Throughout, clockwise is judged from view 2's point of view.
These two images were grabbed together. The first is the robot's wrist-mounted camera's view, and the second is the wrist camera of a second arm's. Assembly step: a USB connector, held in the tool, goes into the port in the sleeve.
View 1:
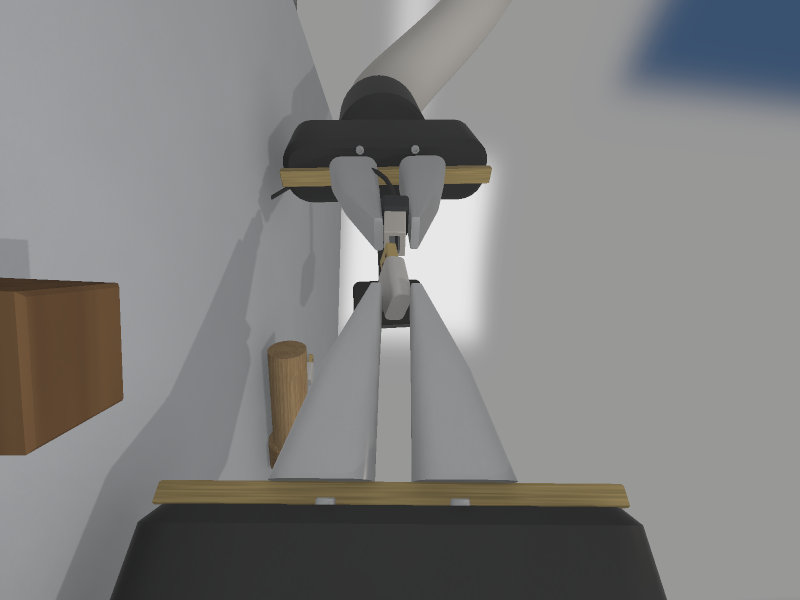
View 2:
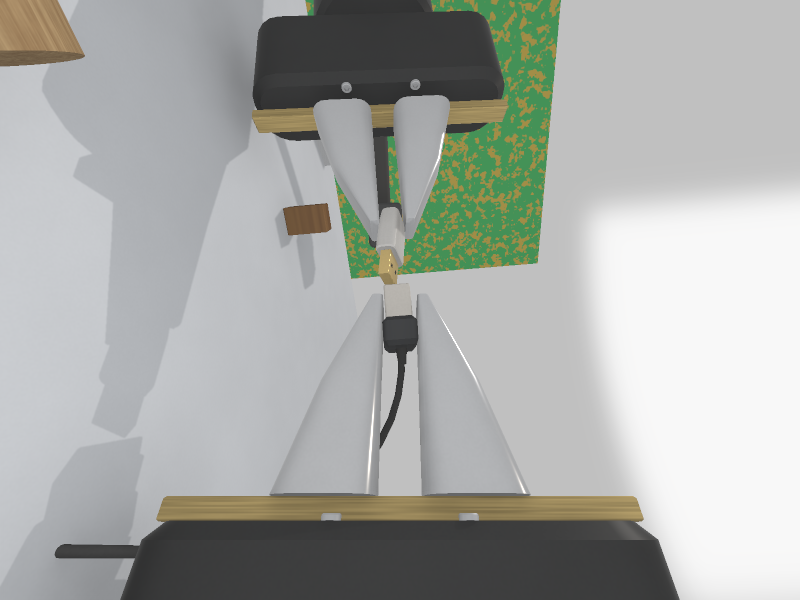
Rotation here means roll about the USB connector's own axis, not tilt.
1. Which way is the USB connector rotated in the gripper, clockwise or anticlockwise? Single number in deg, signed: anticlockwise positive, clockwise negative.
16.1
